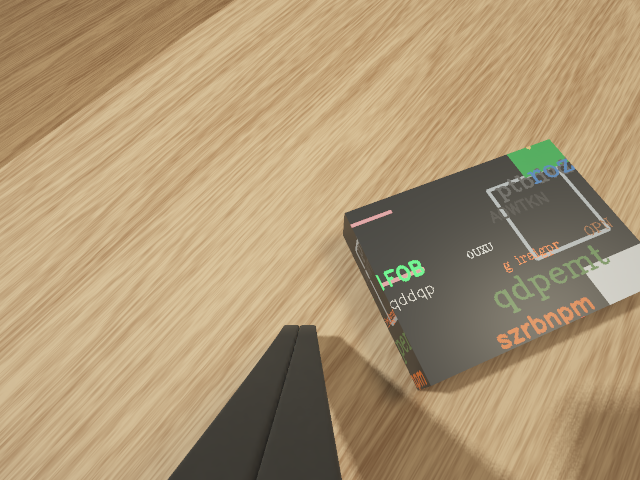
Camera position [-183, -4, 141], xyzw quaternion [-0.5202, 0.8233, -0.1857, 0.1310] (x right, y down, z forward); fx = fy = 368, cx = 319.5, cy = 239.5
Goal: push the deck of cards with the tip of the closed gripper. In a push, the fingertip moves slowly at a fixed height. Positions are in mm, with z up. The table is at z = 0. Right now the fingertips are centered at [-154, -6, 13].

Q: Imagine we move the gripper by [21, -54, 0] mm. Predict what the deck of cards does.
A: It slides, and turns clockwise by about 20° (seen from above).
